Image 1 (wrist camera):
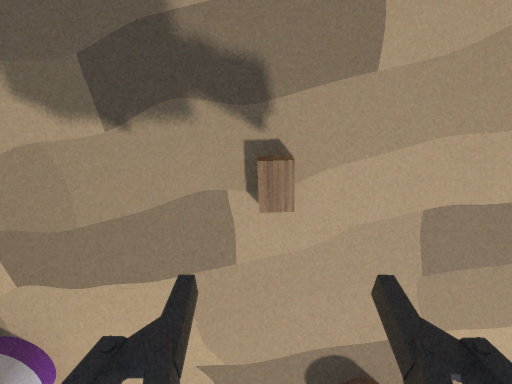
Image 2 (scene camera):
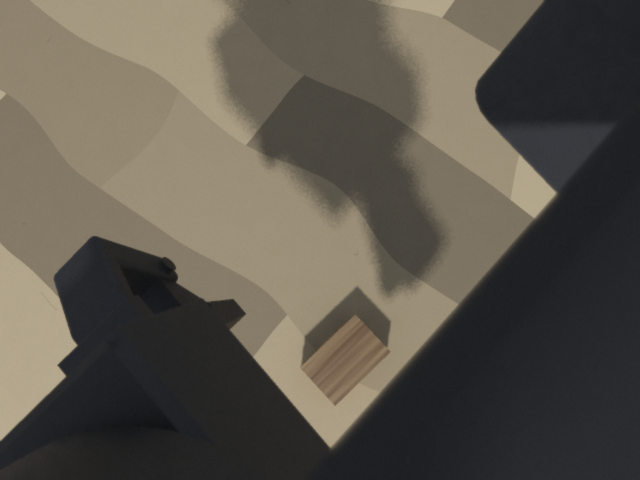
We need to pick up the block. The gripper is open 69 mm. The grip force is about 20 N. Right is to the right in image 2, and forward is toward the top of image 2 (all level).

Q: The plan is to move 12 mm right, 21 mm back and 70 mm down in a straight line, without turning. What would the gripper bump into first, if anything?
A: Nothing
